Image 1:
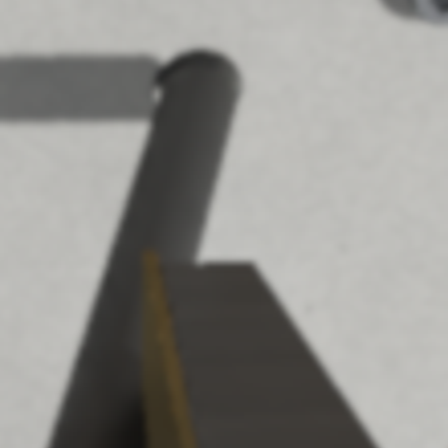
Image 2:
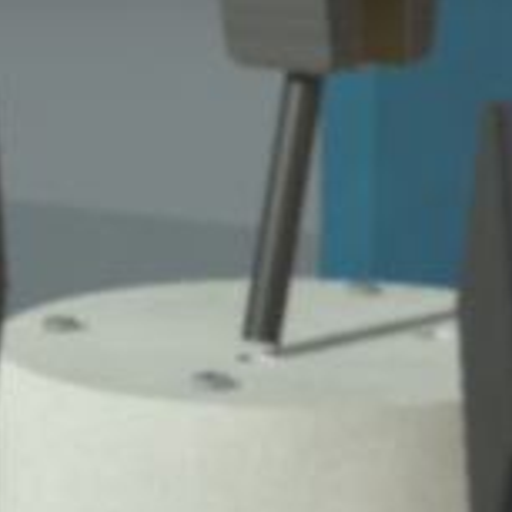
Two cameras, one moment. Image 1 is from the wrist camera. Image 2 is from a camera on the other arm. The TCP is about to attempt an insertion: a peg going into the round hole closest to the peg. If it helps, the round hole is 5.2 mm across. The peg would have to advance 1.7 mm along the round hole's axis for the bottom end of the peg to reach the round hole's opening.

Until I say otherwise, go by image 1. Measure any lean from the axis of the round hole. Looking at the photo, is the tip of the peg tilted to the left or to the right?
To the right.
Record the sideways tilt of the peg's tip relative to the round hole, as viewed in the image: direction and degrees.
Right, 14.6°
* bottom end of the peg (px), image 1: [198, 101]
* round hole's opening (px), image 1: [196, 88]
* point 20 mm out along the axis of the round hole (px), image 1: [242, 255]
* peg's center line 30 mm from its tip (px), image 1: [117, 380]
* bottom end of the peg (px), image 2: [260, 343]
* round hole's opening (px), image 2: [259, 357]
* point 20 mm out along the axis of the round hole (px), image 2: [260, 189]
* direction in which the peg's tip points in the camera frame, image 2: [-0.17, 0.99, -0.03]
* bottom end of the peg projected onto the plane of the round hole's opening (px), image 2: [260, 357]
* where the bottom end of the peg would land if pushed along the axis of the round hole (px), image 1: [194, 88]
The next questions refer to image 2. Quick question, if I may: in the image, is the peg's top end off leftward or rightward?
It is off 9.1° rightward.
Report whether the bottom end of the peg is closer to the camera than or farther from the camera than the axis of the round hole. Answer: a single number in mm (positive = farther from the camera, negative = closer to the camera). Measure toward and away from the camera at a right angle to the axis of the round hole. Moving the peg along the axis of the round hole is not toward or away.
+0.1
